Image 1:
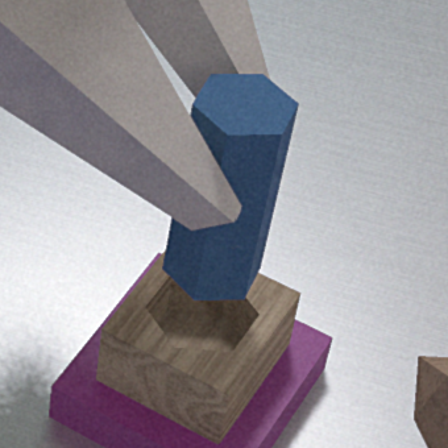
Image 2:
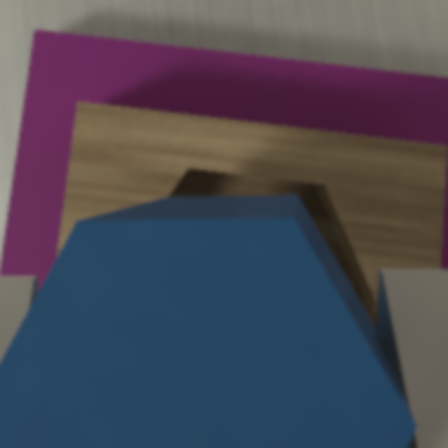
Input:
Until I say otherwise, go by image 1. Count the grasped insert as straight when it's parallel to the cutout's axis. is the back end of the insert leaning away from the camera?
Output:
yes

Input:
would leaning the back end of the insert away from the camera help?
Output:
no

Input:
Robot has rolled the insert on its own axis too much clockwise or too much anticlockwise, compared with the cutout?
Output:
anticlockwise

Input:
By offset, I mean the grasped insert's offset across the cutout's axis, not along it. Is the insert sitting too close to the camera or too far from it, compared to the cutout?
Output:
Too far
